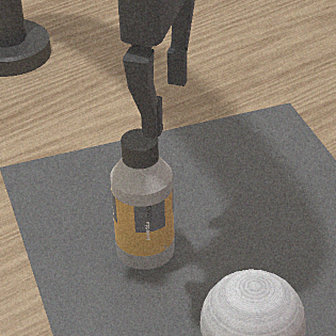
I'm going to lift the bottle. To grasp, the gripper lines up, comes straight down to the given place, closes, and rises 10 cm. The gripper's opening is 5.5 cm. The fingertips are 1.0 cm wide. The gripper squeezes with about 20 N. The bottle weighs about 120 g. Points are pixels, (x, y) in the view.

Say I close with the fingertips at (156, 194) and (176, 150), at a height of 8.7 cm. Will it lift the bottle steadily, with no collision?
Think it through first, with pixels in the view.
Way in: clear.
The fingers overlap it by 0.3 cm from their tips.
They meet a corner or a slope.
That's too steep for friction to hold.
Answer: No
